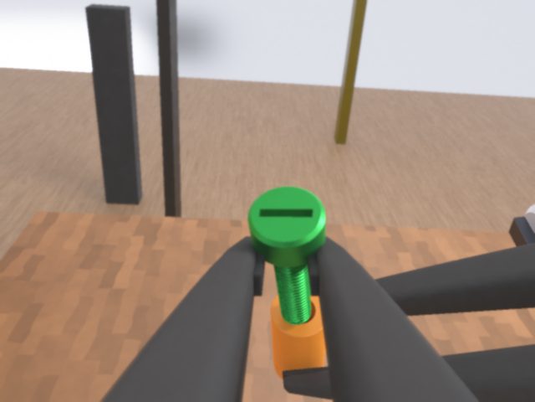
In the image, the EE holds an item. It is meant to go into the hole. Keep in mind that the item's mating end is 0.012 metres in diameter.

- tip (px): x=296, y=311
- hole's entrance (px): x=299, y=309
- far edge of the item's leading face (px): x=296, y=298
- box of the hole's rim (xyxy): [284, 296, 315, 324]
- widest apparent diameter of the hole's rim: 32 px
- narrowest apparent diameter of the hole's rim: 27 px
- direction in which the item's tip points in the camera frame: [0.09, 0.64, 0.77]
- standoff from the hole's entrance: 0.17 cm
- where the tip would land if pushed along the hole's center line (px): x=295, y=314
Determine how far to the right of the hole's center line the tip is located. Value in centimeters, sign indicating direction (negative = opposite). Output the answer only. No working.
-0.15
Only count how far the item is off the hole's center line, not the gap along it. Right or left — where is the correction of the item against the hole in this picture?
Right
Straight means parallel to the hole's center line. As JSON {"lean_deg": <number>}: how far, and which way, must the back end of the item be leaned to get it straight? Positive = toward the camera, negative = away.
{"lean_deg": -4}
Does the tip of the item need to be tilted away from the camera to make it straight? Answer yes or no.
no
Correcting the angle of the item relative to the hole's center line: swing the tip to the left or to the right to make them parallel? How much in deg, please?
3° left
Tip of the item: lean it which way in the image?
Left
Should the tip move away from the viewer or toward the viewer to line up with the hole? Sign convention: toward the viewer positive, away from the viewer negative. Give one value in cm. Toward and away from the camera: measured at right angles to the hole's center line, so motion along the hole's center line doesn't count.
-0.19
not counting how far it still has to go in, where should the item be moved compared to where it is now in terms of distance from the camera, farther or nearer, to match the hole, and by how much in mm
farther, 1.9 mm
